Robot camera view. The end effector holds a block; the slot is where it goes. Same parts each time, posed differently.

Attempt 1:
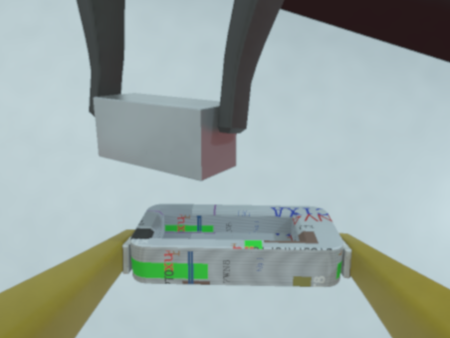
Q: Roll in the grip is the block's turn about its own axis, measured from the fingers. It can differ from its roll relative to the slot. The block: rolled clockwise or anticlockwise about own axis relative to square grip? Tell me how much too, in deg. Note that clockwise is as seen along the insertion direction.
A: 6° clockwise
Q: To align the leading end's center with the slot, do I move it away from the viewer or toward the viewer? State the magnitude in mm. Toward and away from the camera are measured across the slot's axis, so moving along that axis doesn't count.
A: 3.6 mm toward
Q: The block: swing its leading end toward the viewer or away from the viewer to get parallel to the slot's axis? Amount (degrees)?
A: 0°
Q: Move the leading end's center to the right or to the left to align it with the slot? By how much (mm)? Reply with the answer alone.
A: 24.7 mm right
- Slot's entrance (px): (227, 223)
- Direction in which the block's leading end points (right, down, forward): [-0.01, 0.96, 0.28]

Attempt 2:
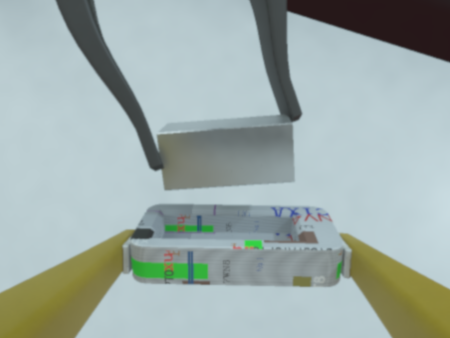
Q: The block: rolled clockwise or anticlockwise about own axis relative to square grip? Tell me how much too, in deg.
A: 18° clockwise
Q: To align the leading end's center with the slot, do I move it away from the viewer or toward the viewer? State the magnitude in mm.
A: 13.9 mm toward
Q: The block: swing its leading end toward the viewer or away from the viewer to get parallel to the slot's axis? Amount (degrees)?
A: 0°
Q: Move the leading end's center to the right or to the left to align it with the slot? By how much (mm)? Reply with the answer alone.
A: 1.1 mm left
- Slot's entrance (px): (227, 223)
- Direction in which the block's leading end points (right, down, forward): [0.08, 0.95, 0.29]

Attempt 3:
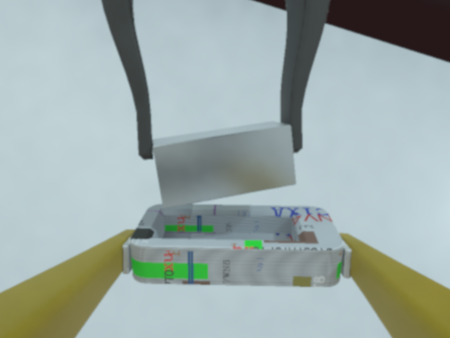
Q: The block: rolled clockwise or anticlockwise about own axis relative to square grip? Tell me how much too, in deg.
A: 1° anticlockwise
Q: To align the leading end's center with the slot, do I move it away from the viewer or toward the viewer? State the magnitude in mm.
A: 5.9 mm toward
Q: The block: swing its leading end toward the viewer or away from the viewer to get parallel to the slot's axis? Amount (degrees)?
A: 4° away
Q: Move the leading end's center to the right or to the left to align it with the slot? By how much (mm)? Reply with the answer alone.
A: 0.3 mm right
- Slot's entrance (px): (227, 223)
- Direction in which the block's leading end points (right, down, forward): [0.12, 0.97, 0.21]

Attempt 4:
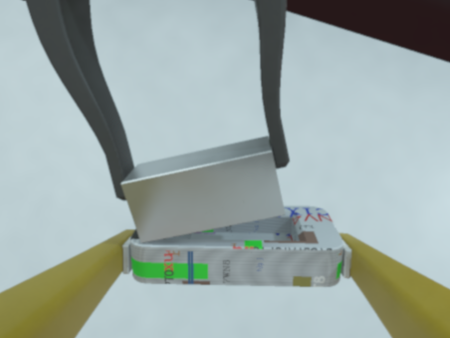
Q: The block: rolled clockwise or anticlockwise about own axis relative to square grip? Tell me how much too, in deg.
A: 0°
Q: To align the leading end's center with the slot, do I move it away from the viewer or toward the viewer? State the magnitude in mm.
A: 8.4 mm away
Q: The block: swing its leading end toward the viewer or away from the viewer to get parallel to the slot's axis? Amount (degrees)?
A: 1° toward
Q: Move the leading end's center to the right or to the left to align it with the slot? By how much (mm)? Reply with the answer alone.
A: 5.1 mm right
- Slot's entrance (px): (227, 223)
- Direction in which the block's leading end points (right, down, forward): [0.23, 0.93, 0.30]

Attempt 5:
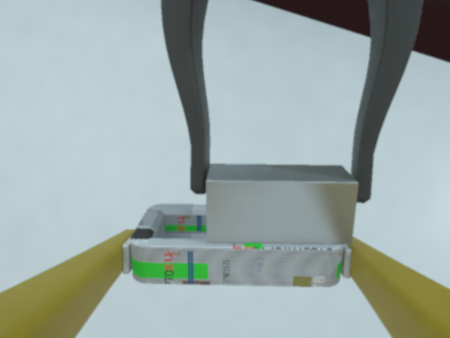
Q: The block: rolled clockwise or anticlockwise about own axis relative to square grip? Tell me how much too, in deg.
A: 7° anticlockwise
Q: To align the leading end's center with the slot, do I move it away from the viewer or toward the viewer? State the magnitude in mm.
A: 5.5 mm away
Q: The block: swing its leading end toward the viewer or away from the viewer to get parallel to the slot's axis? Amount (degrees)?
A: 0°
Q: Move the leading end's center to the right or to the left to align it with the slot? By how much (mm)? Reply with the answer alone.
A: 19.9 mm left
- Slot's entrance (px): (227, 223)
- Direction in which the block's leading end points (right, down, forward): [-0.01, 0.96, 0.29]

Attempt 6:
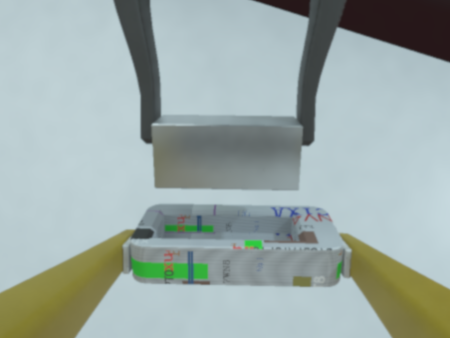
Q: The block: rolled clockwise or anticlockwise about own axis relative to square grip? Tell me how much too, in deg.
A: 0°
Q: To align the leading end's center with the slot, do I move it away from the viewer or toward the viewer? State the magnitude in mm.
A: 0.0 mm
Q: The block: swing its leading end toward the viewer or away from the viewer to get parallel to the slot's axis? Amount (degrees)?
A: 0°
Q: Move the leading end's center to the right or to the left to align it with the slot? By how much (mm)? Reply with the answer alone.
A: 0.0 mm
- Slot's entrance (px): (227, 223)
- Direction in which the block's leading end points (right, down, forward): [-0.01, 0.96, 0.29]

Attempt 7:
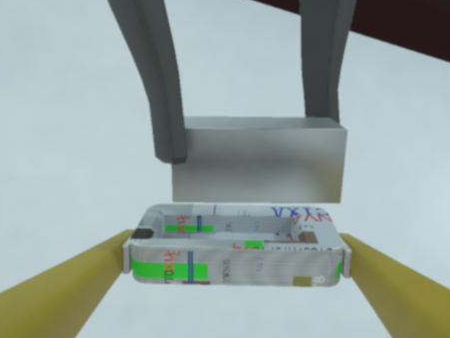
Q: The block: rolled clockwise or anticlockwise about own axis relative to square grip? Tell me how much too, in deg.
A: 31° clockwise
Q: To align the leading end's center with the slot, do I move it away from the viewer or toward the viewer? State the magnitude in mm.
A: 20.3 mm away
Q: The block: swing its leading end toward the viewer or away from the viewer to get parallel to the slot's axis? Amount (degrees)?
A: 0°
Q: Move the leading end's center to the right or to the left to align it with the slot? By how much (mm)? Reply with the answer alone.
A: 10.1 mm left
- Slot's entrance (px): (227, 223)
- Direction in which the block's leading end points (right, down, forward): [-0.01, 0.96, 0.28]
